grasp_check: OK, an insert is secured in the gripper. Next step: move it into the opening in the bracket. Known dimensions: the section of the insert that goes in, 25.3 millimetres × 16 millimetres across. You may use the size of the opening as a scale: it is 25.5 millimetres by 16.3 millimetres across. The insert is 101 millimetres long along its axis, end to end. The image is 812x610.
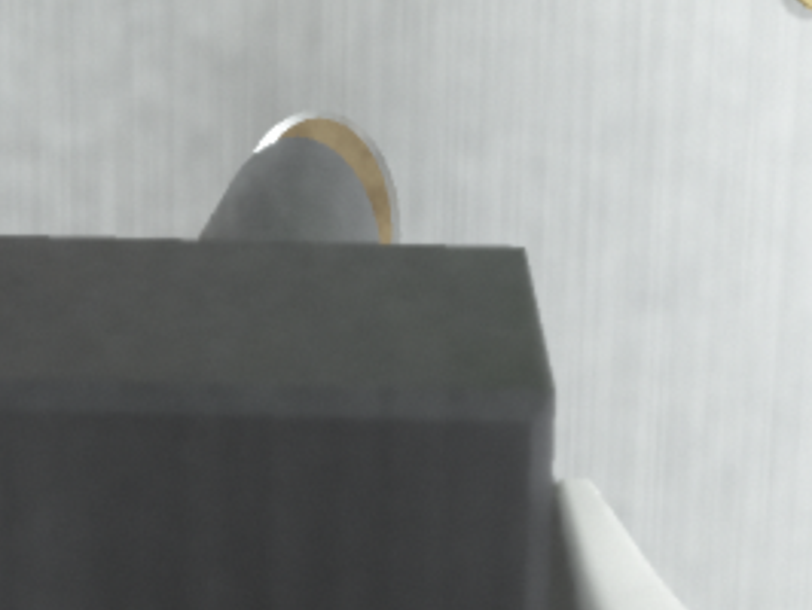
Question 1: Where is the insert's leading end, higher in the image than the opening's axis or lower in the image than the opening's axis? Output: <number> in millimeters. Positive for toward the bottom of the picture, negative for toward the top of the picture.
-3.2
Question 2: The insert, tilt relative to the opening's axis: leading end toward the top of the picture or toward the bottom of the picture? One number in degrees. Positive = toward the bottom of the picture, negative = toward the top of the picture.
0
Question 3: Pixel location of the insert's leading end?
[296, 269]
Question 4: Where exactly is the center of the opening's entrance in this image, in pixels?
[317, 233]
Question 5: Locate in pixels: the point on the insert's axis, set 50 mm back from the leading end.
[243, 430]
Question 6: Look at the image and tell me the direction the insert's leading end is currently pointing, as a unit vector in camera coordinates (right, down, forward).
[0.00, -0.18, 0.98]
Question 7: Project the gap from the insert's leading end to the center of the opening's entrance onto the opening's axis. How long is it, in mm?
Can't tell exactly when looking along the axis: probably 21 to 44 mm. A look from the side would settle it.
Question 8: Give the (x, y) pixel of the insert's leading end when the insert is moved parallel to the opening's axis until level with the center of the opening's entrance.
[317, 205]
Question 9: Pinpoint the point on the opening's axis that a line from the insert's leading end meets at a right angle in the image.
[296, 303]
